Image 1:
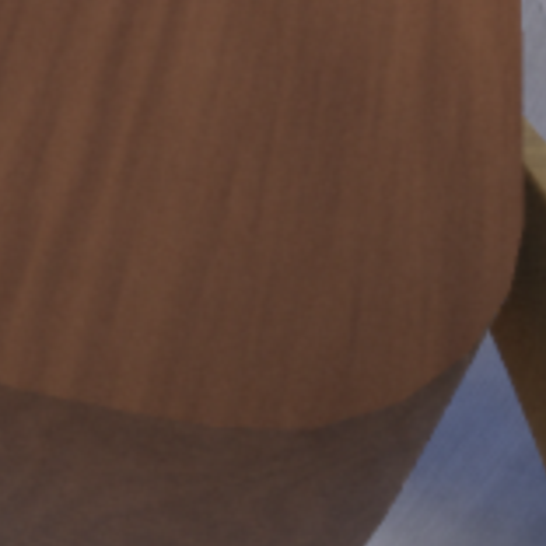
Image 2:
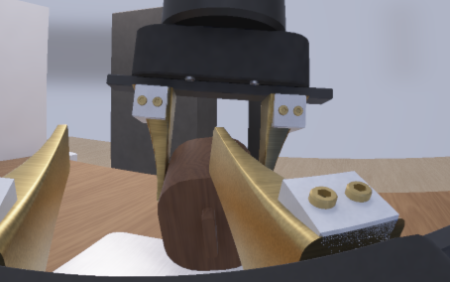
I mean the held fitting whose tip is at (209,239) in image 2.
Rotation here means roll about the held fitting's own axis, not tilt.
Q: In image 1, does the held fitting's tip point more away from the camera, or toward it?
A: Away
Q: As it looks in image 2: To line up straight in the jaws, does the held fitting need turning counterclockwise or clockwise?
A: Clockwise
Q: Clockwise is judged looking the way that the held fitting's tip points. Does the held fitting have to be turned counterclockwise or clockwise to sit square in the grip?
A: Counterclockwise
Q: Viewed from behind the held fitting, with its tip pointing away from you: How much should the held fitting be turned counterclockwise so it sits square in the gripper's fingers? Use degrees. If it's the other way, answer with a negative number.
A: 11
